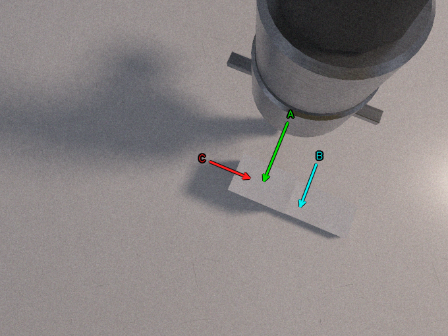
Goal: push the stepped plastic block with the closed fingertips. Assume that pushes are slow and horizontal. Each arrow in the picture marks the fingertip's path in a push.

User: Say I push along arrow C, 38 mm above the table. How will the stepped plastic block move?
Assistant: It slides along with almost no turn.
